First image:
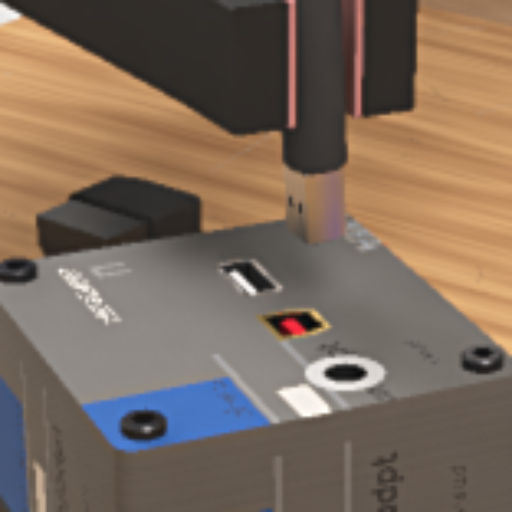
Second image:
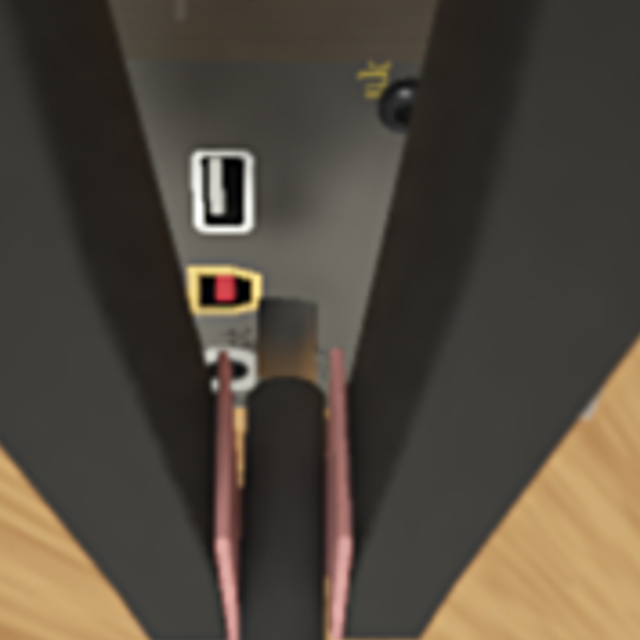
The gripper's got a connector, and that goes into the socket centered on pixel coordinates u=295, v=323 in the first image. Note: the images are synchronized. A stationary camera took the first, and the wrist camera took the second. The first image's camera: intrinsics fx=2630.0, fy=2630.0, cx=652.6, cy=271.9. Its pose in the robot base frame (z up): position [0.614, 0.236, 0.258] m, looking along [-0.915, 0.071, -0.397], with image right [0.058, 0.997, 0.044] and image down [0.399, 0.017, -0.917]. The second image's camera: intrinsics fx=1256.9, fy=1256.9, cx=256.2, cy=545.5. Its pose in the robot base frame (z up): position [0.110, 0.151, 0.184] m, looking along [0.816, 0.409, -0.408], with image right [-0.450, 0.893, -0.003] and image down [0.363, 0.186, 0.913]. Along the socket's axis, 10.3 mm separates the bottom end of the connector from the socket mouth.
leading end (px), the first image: [318, 234]
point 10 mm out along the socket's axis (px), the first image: [294, 265]
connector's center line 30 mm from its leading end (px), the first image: [310, 54]
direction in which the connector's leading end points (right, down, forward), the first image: [-0.01, 0.92, 0.38]
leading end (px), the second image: [287, 316]
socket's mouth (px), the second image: [225, 291]
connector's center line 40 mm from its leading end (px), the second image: [282, 615]
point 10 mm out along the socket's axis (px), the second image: [224, 354]
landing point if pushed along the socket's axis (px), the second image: [286, 247]
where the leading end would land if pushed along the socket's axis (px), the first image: [318, 293]
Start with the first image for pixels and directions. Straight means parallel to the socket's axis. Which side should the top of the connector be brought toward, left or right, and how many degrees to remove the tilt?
Right, 2°
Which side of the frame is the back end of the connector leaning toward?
Left
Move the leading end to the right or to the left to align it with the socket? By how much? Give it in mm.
left, 4 mm
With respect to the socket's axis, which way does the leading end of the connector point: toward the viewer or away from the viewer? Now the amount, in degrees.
toward, 1°
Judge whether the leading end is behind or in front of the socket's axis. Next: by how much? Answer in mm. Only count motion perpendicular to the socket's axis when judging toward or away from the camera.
behind, 12 mm
